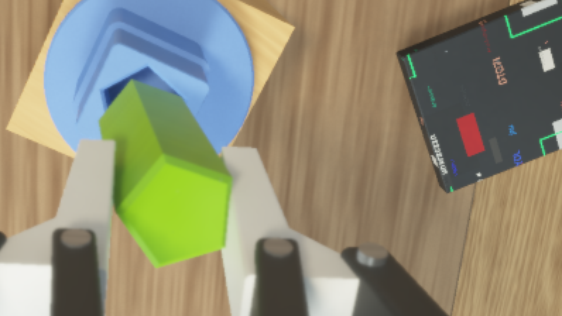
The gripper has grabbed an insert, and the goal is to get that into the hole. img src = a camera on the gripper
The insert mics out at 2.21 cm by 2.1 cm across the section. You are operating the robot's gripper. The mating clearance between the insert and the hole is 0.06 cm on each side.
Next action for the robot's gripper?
Swing the insert's back end 5° left, pivoting on its leading end. Turn it 22° clockwise, as seen from its back end. Shift the insert 4.7 mm to the far side. Then slide it straight in.
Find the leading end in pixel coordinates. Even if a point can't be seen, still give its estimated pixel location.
[143, 120]
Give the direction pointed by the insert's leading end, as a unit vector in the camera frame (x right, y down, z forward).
[-0.13, -0.25, 0.96]
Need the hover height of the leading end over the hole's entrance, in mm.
26.3
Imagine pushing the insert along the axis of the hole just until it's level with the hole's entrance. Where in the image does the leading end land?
[140, 92]
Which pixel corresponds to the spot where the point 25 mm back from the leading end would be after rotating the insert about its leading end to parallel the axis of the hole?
[145, 153]
